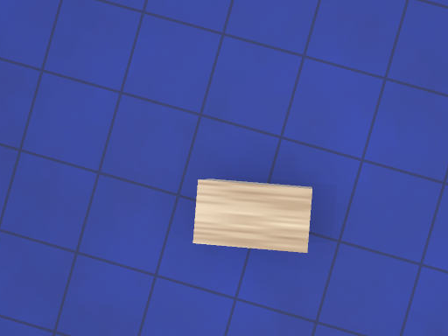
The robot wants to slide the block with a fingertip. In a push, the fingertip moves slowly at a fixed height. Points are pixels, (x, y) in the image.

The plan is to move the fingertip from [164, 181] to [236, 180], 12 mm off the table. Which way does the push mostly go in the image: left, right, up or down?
right

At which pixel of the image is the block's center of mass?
[255, 213]

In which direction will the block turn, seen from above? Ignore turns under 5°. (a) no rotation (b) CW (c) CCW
b
